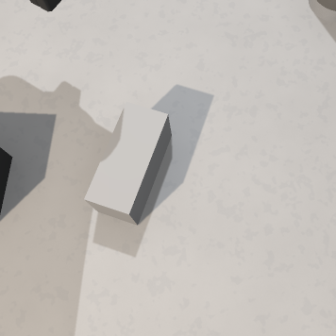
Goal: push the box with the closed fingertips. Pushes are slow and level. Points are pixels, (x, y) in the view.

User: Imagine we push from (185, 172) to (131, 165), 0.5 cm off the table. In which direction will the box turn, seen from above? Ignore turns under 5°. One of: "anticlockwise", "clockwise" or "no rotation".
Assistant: anticlockwise
